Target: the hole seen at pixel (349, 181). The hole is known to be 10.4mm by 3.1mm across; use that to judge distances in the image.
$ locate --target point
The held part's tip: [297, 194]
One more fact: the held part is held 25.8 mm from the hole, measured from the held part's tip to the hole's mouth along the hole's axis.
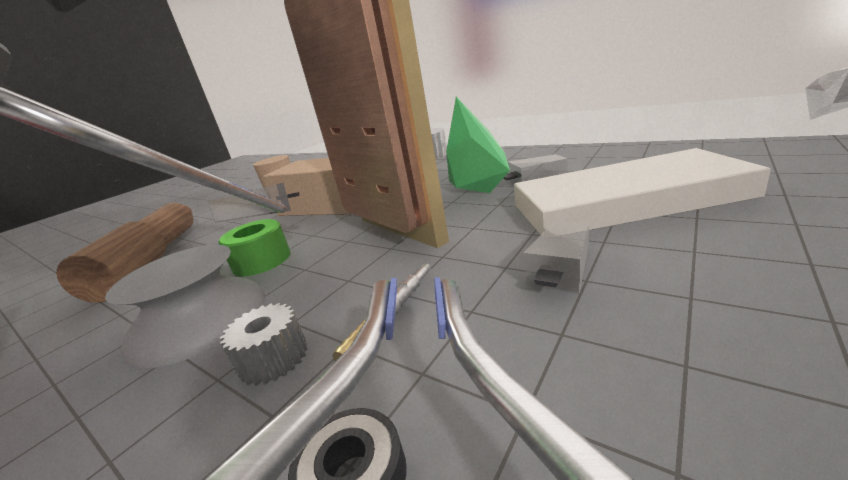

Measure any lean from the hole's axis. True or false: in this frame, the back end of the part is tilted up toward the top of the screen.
True
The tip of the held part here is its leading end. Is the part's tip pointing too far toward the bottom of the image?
Yes
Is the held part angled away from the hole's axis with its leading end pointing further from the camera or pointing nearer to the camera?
Nearer
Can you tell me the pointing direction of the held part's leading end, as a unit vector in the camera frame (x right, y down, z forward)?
[0.83, -0.27, 0.49]
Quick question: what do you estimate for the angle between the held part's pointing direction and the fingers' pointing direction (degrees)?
36.2°
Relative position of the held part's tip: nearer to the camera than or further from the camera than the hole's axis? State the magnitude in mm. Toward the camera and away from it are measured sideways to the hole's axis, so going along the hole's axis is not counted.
Further, 9 mm
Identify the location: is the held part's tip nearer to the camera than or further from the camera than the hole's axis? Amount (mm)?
Further, 9 mm
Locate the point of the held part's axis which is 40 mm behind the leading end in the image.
[212, 211]
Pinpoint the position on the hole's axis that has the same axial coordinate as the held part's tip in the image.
[305, 198]
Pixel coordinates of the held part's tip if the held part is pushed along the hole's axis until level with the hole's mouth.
[340, 178]
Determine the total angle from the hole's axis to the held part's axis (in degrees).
9.2°
